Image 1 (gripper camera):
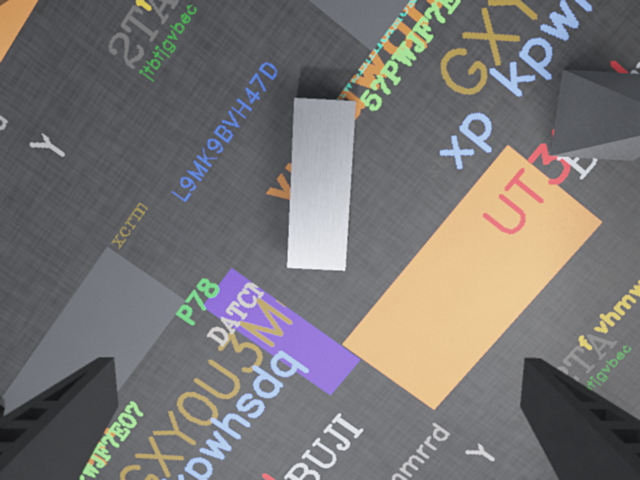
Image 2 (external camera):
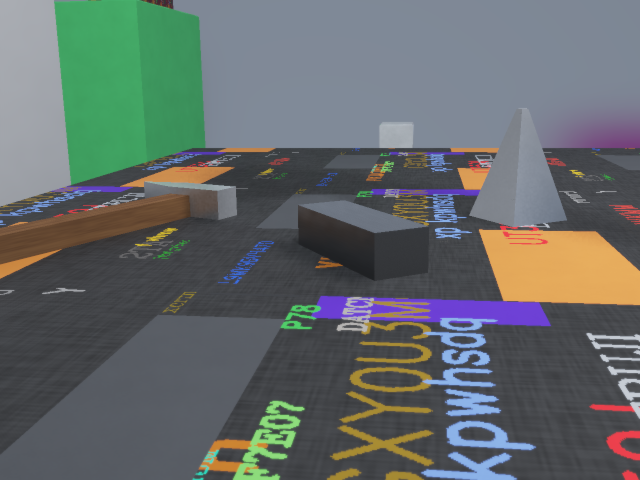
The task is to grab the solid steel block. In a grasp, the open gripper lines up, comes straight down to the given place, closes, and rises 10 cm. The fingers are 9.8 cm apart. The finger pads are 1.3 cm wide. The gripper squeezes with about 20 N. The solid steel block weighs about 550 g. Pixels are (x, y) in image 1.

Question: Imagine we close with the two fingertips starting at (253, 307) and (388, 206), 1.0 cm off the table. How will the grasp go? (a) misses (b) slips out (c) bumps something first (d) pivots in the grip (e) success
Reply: b
